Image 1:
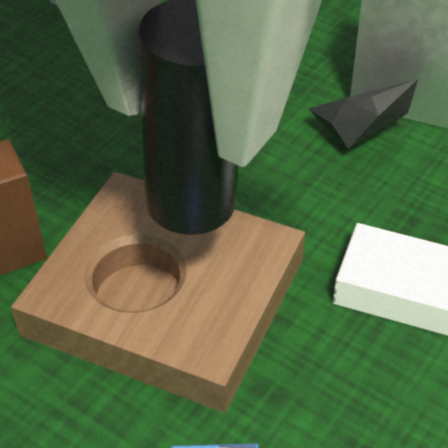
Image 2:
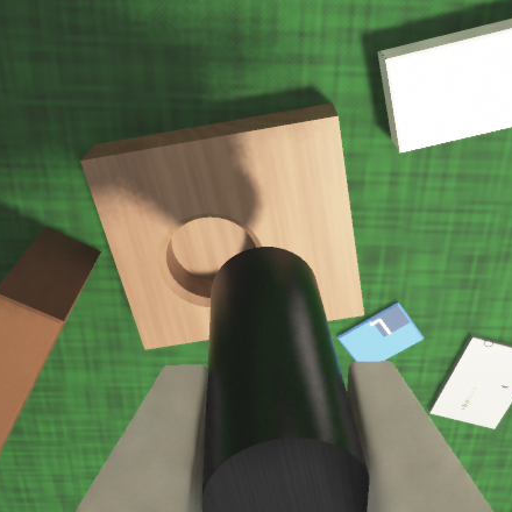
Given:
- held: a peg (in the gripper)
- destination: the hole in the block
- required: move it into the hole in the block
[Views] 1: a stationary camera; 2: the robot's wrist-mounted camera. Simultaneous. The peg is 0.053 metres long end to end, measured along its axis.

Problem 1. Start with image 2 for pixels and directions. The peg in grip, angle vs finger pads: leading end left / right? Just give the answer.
Left

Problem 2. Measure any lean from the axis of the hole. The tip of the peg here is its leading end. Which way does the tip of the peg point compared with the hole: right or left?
Left

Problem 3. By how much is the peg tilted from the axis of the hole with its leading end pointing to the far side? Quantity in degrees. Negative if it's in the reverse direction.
0

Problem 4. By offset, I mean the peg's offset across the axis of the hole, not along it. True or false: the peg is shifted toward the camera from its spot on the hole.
True

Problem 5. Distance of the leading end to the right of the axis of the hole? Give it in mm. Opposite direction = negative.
13.1

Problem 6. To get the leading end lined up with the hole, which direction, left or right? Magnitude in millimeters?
Left, 13.1 mm
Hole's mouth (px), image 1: [135, 272]
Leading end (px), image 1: [190, 200]
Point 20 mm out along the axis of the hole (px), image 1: [129, 223]
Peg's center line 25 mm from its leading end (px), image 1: [192, 127]
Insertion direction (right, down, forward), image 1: [-0.02, 0.67, 0.74]
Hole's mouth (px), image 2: [211, 262]
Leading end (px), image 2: [264, 294]
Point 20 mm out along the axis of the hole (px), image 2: [204, 303]
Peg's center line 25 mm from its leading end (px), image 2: [273, 369]
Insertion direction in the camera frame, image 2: [-0.03, -0.45, 0.89]
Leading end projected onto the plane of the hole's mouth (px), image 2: [265, 233]
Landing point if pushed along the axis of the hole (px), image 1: [194, 274]

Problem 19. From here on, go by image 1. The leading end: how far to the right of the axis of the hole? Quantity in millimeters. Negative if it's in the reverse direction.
16.1

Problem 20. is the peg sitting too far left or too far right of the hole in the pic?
too far right
